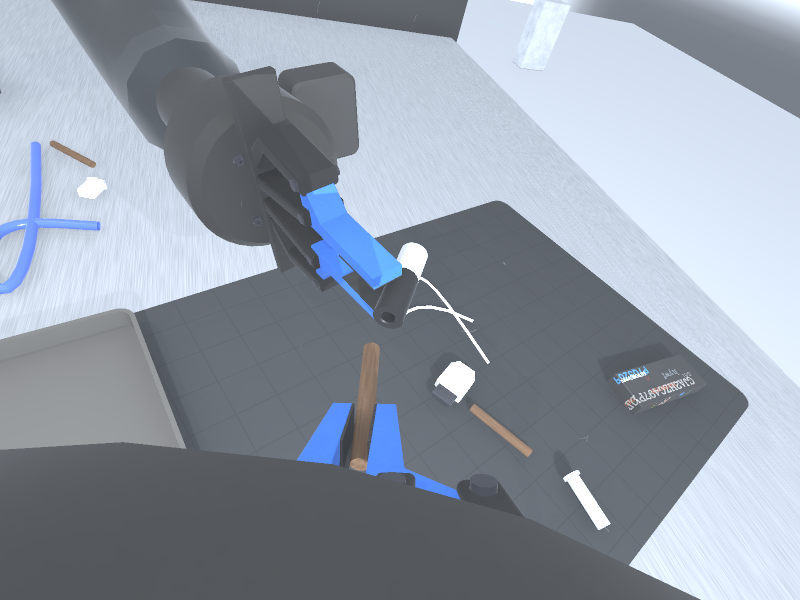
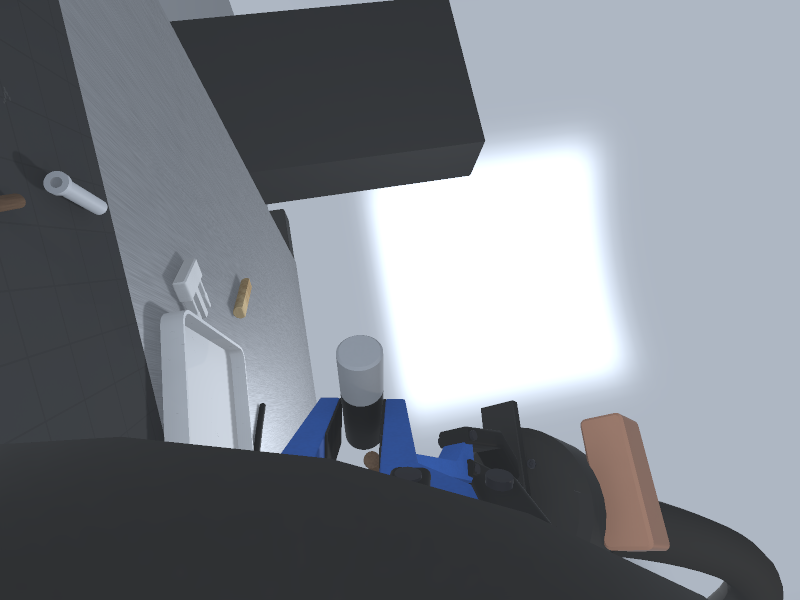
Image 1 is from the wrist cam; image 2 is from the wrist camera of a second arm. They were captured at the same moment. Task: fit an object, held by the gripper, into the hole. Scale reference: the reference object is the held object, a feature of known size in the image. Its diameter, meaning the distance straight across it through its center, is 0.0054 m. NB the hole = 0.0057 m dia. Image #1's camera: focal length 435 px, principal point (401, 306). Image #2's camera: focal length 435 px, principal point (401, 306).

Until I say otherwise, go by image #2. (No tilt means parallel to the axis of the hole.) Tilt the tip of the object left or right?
Right

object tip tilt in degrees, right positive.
-12.7

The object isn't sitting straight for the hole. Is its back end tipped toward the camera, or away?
Away

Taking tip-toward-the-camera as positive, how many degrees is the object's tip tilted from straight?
14.4 degrees

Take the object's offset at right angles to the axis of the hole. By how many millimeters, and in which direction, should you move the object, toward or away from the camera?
0.9 mm away from the camera

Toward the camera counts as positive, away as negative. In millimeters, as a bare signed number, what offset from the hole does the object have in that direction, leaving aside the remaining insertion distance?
0.9

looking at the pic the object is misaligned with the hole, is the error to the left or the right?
to the right

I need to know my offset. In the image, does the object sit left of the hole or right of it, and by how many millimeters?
Right of it, 1.7 mm

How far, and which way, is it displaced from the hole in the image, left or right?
1.7 mm right
